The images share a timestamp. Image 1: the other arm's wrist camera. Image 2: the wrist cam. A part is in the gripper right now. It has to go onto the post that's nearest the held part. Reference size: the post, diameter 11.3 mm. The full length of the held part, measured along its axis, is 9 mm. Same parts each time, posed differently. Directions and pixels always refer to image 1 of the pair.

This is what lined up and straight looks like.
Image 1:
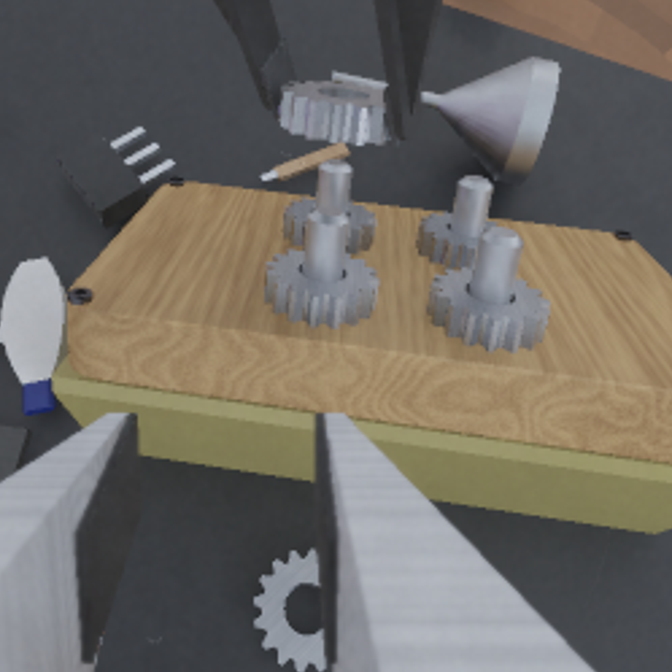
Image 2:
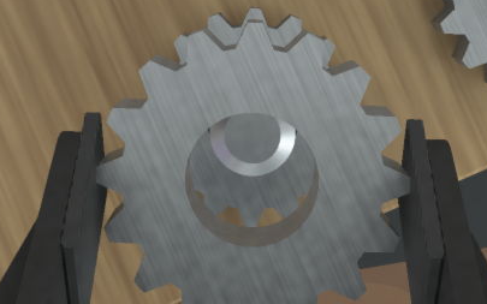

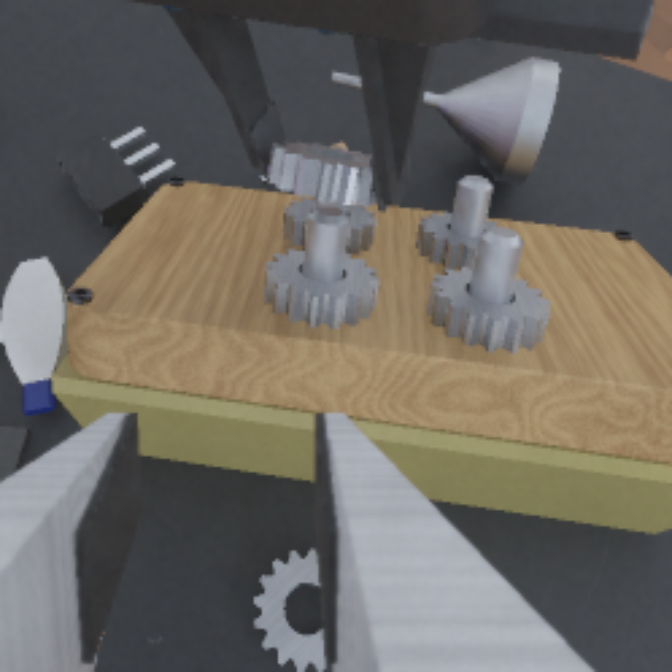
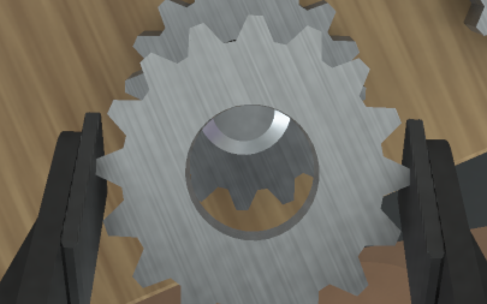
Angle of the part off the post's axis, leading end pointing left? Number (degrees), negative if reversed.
+4

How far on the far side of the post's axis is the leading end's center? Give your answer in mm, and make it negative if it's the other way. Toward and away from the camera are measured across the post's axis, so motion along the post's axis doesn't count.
-5.2

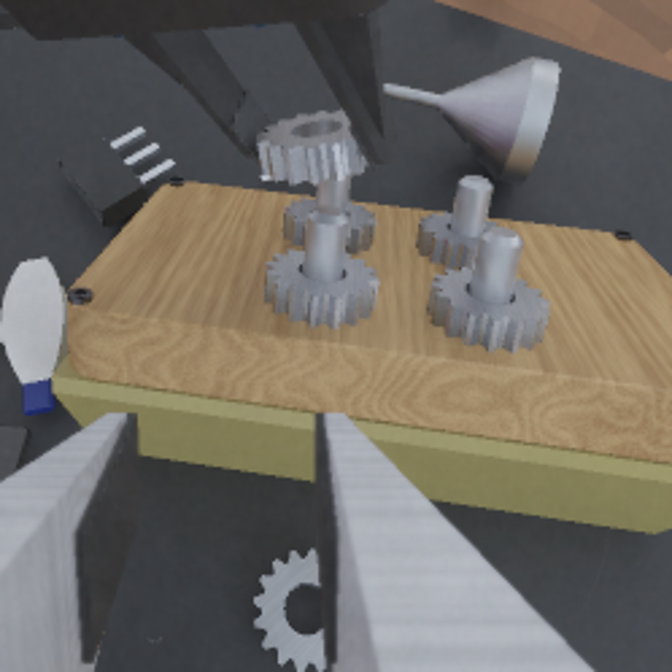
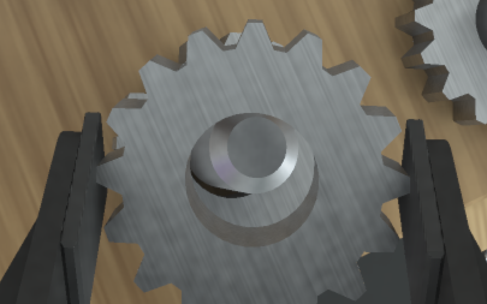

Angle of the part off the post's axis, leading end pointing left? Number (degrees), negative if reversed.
-13

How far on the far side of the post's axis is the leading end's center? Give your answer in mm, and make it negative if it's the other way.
-0.5

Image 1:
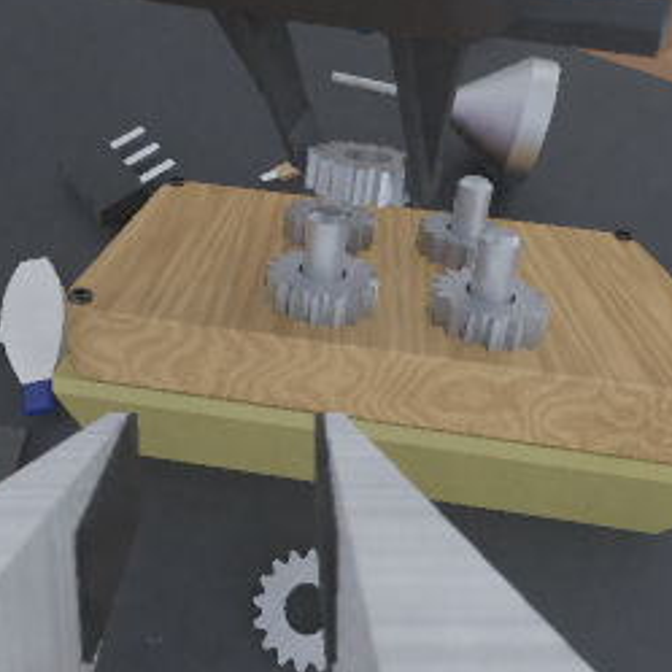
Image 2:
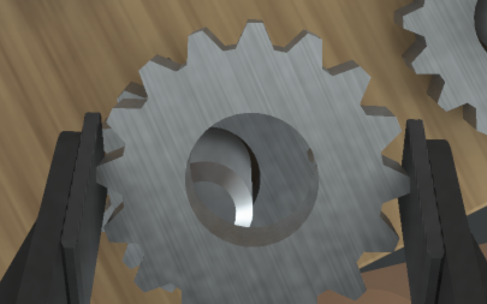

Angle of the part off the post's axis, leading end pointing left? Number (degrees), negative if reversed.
0

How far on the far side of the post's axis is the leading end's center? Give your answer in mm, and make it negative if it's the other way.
+3.8

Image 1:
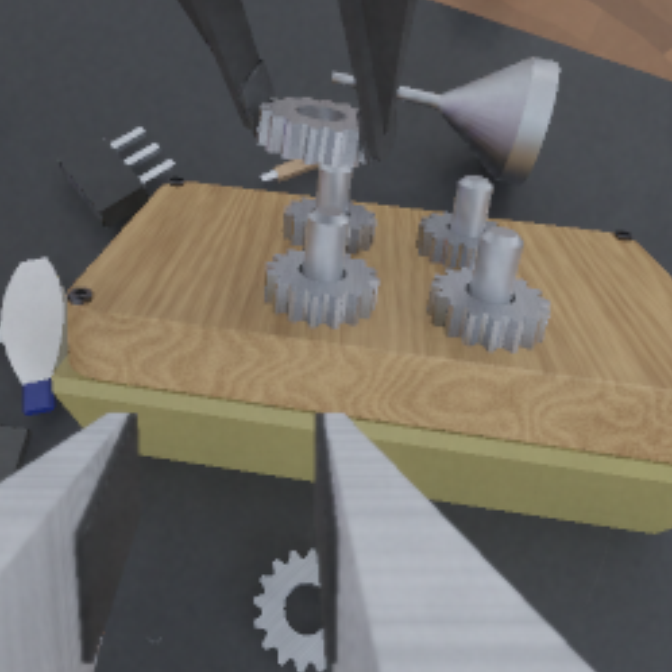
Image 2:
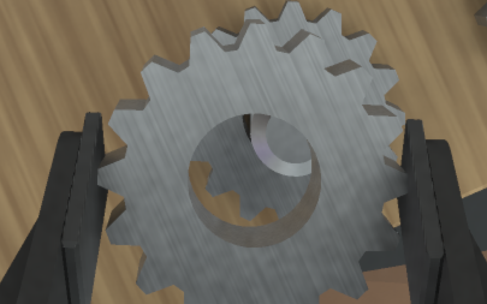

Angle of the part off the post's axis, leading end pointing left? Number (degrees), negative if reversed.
+3

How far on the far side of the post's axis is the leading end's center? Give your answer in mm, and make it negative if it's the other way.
+1.6

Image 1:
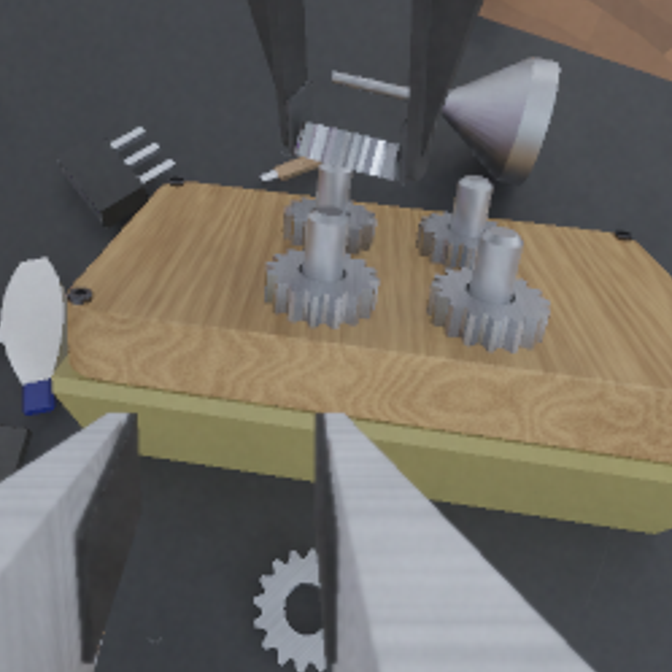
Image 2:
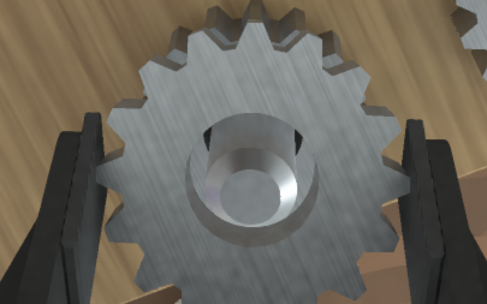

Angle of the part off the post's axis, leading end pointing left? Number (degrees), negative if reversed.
+8

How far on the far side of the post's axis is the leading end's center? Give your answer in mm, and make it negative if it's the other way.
+8.4
